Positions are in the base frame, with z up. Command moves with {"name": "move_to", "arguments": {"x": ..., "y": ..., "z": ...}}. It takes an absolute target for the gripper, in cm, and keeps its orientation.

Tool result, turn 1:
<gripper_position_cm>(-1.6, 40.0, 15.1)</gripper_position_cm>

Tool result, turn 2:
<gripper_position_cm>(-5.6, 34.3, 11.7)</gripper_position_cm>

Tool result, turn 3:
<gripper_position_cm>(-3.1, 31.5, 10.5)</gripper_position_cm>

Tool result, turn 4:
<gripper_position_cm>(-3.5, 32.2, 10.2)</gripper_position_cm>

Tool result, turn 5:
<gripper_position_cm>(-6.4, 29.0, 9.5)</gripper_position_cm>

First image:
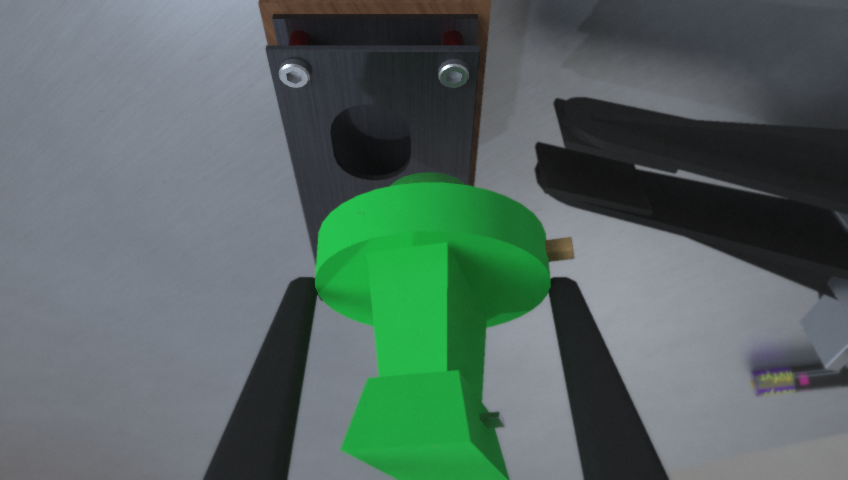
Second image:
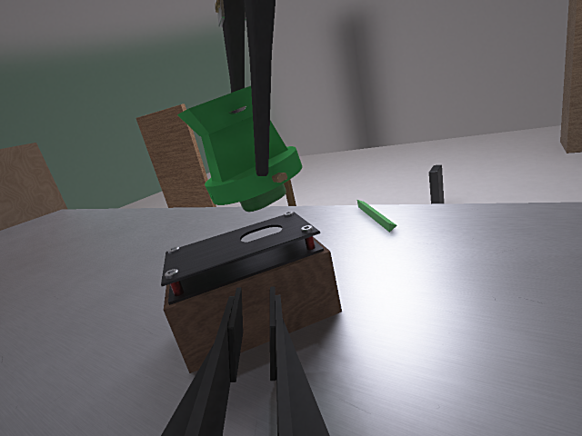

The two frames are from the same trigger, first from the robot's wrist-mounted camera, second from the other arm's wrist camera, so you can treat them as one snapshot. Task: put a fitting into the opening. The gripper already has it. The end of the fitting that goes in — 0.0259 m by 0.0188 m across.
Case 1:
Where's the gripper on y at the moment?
29.0
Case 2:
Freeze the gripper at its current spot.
{"name": "move_to", "arguments": {"x": -6.4, "y": 29.0, "z": 9.5}}
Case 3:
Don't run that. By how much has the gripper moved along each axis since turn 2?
(-0.8, -5.3, -2.2)
